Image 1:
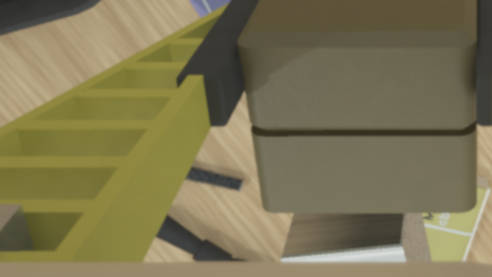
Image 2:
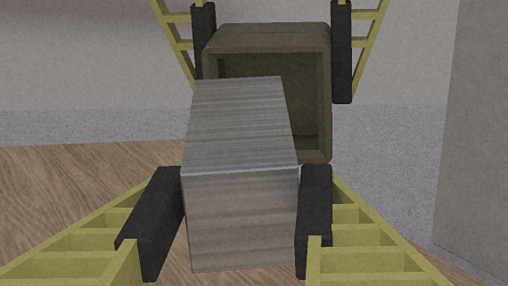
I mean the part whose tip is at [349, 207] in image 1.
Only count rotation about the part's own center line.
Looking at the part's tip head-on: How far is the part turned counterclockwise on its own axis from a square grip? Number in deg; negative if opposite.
0
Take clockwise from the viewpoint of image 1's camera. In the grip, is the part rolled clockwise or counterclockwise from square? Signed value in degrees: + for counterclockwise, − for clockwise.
0
